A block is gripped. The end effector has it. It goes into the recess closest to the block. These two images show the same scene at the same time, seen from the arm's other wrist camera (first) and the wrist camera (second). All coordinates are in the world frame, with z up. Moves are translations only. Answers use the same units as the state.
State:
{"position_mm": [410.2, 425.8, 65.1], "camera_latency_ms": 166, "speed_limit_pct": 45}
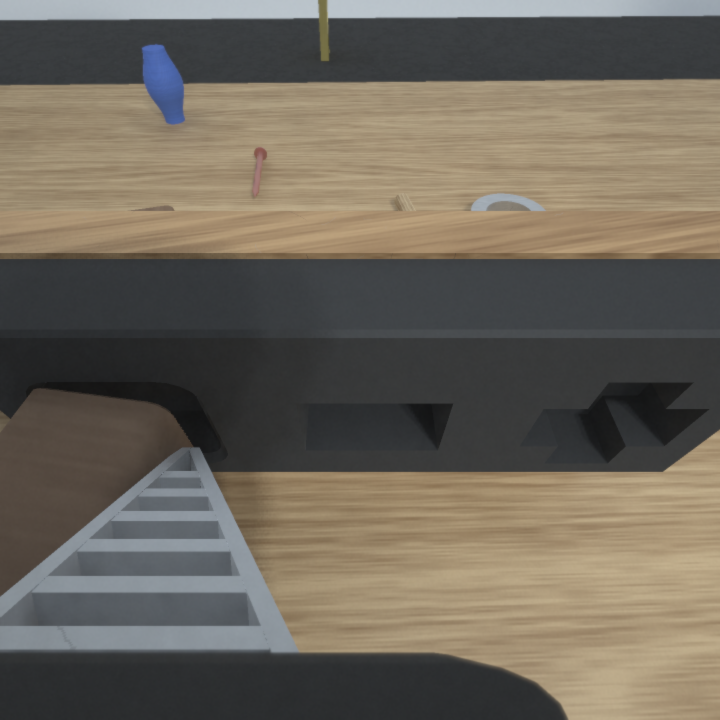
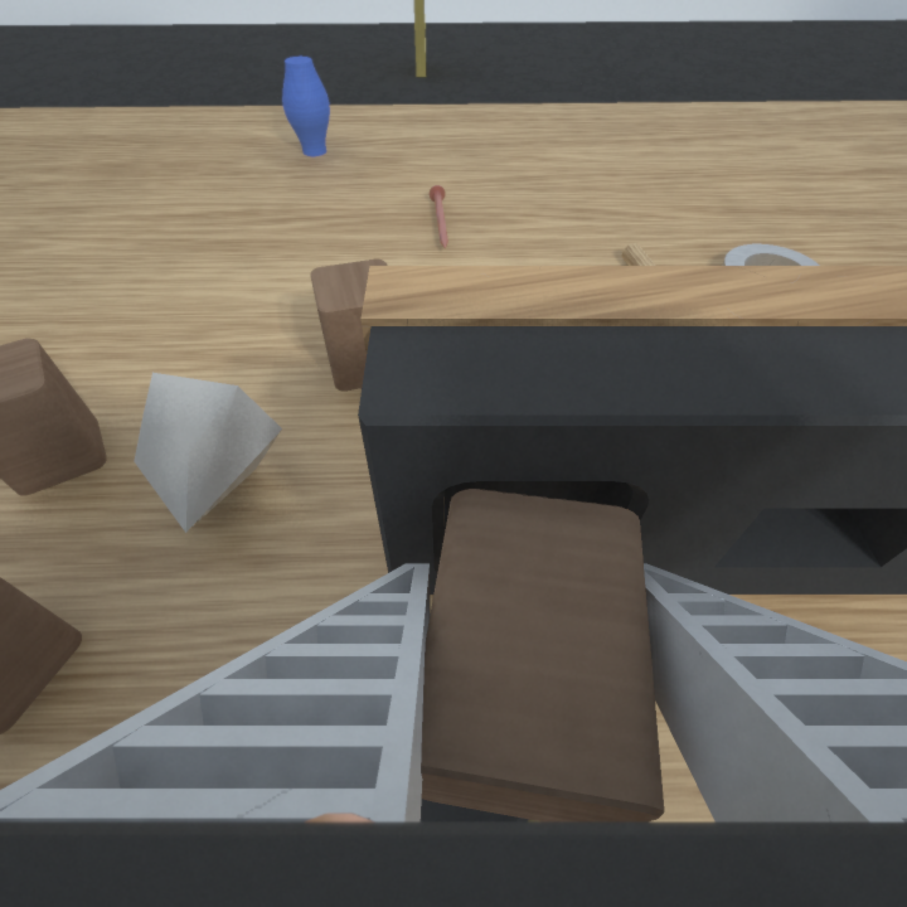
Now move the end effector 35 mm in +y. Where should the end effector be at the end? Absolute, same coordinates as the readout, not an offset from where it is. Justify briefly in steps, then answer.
Now at [410.2, 425.8, 65.1]
Move by [0.0, 35.0, 0.0]
x: 410.2 + 0.0 = 410.2
y: 425.8 + 35.0 = 460.8
z: 65.1 + 0.0 = 65.1
So: [410.2, 460.8, 65.1]
